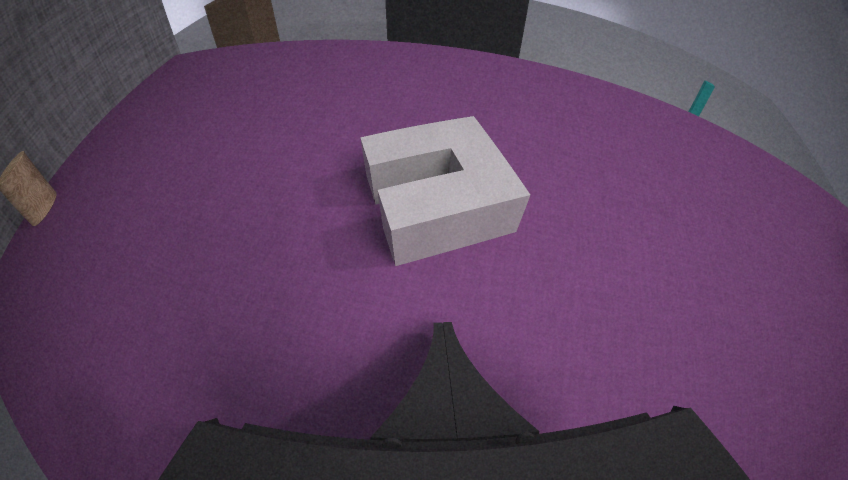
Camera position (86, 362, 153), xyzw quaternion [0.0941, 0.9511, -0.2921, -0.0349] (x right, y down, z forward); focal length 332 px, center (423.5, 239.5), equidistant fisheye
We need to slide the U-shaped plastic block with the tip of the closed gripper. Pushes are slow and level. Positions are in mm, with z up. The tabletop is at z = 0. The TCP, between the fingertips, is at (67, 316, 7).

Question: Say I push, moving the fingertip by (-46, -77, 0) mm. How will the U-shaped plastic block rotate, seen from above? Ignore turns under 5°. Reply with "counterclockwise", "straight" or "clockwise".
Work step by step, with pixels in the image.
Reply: The push goes from (442, 332) to (487, 194).
In the image, it goes mostly up.
The center of mass is at (442, 182). Projected to the push's height, it's at (442, 192).
The push's line passes right of the center of mass.
Pushing up, right of the center of mass, turns it counterclockwise.
Answer: counterclockwise
